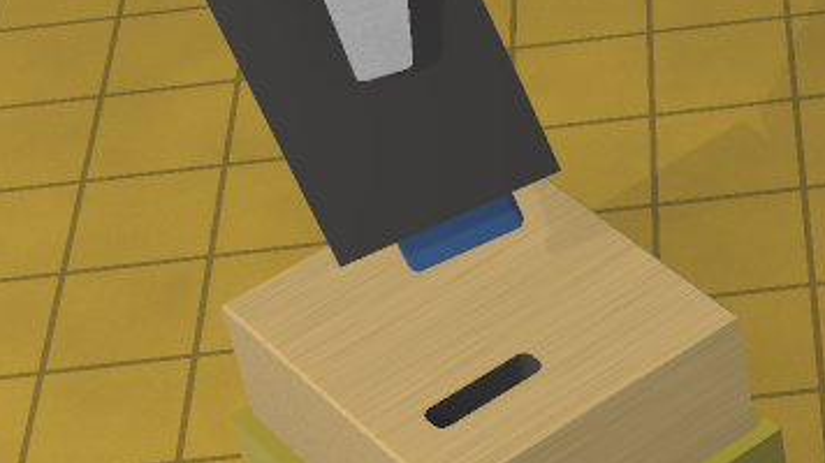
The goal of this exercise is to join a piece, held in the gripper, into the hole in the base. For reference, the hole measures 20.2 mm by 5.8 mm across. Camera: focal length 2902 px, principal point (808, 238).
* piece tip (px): (466, 241)
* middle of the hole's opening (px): (483, 390)
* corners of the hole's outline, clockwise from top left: (419, 413), (525, 349), (546, 366), (440, 431)
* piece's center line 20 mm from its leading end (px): (422, 152)
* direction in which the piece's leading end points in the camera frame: [0.23, 0.64, 0.73]
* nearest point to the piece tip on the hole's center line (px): (449, 245)
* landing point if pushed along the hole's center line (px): (499, 386)
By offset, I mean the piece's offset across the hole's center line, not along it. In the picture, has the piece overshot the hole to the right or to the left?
It has overshot to the right.
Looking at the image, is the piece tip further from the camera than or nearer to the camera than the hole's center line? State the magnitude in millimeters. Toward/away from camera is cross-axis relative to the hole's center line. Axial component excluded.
0.0 mm
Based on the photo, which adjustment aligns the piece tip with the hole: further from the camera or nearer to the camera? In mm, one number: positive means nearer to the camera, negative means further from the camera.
0.0
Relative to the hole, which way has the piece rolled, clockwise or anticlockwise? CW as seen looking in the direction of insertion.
clockwise
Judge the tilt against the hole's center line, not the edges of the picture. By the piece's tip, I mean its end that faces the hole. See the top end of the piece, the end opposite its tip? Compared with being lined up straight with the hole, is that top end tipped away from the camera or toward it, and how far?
Toward the camera, 7.0 degrees.
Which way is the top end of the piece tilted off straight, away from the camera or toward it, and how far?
Toward the camera, 7.0 degrees
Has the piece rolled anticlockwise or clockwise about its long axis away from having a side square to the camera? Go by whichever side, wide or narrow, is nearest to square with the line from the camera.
clockwise
